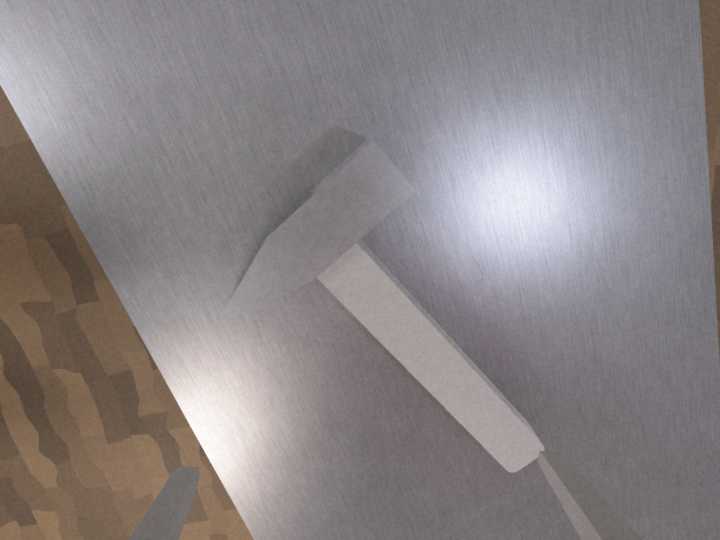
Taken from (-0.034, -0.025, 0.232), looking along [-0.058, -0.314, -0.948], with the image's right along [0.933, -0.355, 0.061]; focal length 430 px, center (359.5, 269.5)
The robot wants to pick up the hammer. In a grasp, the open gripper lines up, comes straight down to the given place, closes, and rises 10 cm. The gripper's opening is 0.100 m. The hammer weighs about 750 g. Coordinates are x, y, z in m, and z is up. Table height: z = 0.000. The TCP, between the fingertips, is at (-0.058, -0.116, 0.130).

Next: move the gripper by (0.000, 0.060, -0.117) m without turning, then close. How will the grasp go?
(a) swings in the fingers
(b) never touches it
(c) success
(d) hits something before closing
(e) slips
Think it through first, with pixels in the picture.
Open fingertips: (211, 206) and (409, 204)
Their height above the table: 0.013 m
Way in: clear.
The fingers overlap it by 0.017 m from their tips.
Width at the pads: 0.042 m
Once gripped, the pads press on it about 30° from head-on.
Weight: about 750 g
Center of mass: (331, 240), 0.018 m horizontally from the middle of where it's gripped
That's more twist than the pads can resist.
Answer: a

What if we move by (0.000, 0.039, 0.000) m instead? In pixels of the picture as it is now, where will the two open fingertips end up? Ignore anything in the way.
(127, 359) and (505, 348)

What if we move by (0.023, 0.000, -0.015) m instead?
(280, 410) and (584, 399)

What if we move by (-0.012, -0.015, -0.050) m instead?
(225, 416) and (466, 406)

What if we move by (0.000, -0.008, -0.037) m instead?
(238, 413) and (500, 403)

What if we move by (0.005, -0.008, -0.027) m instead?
(245, 425) and (523, 414)

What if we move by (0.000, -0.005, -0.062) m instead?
(246, 369) and (477, 362)
